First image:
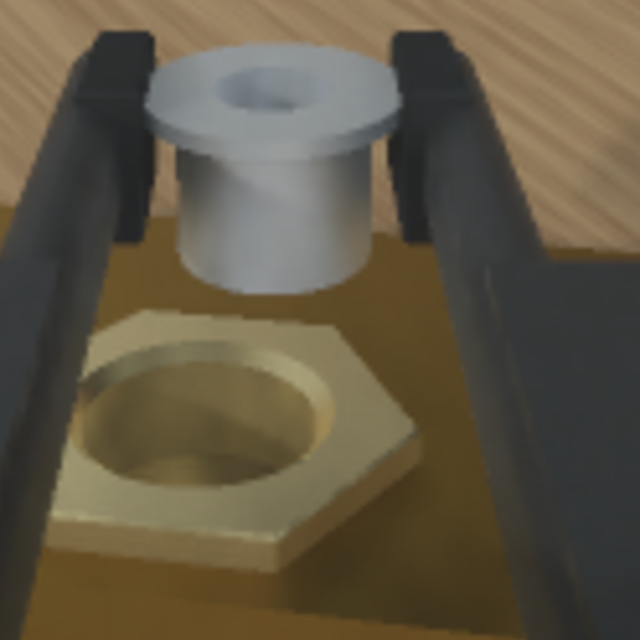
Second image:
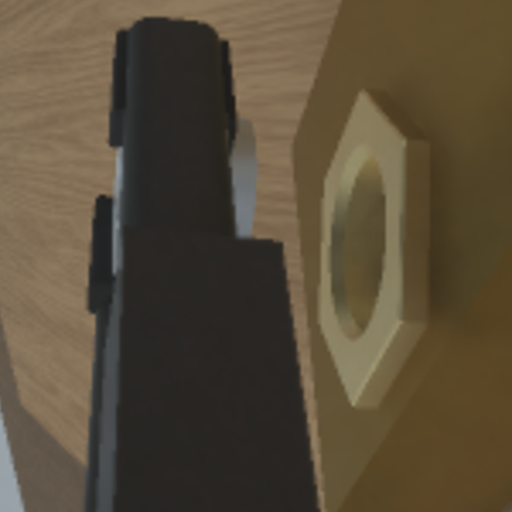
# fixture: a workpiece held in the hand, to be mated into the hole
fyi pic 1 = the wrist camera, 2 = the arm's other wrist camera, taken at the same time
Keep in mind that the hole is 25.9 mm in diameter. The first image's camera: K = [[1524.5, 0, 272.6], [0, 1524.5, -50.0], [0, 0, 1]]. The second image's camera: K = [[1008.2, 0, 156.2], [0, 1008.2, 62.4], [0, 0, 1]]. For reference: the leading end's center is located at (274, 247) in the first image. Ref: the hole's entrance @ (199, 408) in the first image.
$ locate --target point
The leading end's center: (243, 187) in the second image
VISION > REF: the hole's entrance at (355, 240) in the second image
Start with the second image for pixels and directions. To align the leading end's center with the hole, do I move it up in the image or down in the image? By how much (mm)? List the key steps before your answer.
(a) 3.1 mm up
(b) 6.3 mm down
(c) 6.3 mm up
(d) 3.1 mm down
Leading end at (243, 187), hole at (355, 240)
Gap along the axis ≈ 18.9 mm
Pushed straight in, it lands at (368, 199)
Its miss has a component of 42.0 px up in the image
Scale that way ≈ 6.71 px/mm
Offset = 42.0 / 6.71 = 6.3 mm
Answer: b

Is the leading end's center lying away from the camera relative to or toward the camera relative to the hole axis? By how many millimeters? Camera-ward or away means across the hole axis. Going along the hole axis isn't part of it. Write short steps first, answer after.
The second image: leading end at (243, 187), hole at (355, 240)
The first image: leading end at (274, 247), hole at (199, 408)
Let g be the gap along the axis, d the offset away from the second image's camera, and s the offset downward in the second image
s ≈ -6.3 mm
In the second image it looks 16.6 mm out along the axis: 0.96 g + 0.28 d + 0.01 s = 16.6
In the first image it looks 8.2 mm across the axis (right is positive): -0.64 d - 0.77 s = 8.2
Solving: g = 18.9 mm, d = -5.2 mm
Answer: Toward, 5.2 mm
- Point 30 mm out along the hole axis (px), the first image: (196, 150)
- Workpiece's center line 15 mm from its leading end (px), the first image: (273, 116)
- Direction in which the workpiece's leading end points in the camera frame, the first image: [0.01, 0.96, 0.28]
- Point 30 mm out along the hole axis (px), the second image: (160, 222)
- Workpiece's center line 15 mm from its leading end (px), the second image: (141, 180)
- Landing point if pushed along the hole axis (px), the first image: (274, 406)
